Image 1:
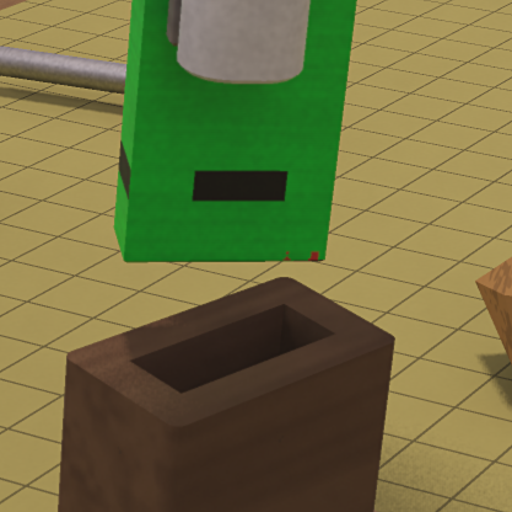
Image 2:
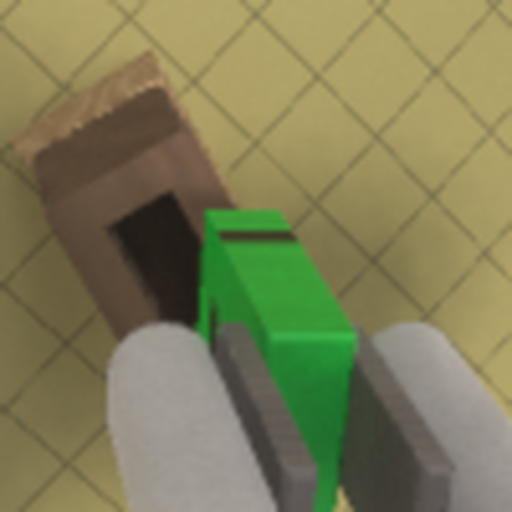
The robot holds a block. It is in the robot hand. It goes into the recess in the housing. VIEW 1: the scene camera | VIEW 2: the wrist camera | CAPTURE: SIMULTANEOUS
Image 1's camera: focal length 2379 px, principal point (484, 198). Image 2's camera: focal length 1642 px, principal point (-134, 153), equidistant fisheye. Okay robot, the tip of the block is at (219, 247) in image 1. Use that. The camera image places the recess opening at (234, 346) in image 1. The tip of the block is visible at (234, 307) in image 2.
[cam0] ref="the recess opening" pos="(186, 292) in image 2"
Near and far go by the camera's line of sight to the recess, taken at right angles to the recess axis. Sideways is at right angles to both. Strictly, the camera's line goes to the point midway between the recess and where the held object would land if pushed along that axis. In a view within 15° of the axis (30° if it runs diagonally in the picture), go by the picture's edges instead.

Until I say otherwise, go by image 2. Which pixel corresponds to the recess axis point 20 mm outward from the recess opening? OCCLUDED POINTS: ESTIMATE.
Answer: (221, 373)

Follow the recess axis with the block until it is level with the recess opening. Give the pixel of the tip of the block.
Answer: (218, 275)

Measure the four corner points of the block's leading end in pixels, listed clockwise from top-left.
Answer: (205, 207), (277, 208), (261, 403), (191, 403)

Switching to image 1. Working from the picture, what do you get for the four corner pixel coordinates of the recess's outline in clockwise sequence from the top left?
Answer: (129, 360), (284, 303), (335, 333), (181, 393)

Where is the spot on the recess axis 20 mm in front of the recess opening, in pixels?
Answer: (252, 149)

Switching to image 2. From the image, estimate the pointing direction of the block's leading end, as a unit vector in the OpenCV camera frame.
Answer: [0.05, -0.27, 0.96]

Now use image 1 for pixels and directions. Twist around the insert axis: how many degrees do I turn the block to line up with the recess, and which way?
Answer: 32°, counterclockwise

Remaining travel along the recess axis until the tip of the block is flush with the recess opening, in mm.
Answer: 8.8 mm

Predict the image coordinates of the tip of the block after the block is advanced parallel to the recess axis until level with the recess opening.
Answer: (211, 331)

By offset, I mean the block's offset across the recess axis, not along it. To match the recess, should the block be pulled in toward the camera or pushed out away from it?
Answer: Pulled in
